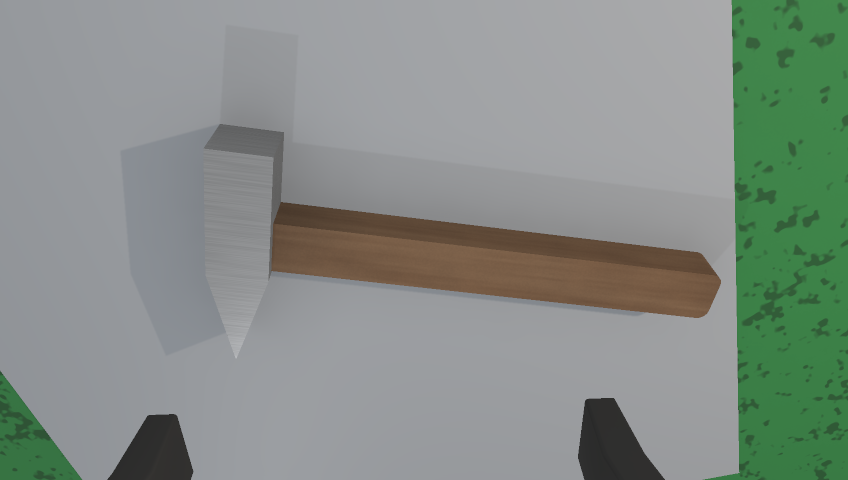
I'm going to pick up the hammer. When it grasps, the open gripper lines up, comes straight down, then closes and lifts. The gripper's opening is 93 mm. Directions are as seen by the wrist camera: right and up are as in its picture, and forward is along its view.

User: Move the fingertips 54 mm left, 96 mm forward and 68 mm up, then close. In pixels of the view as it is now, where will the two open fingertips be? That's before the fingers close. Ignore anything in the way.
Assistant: (132, 187) and (379, 178)

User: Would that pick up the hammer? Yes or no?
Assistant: Yes
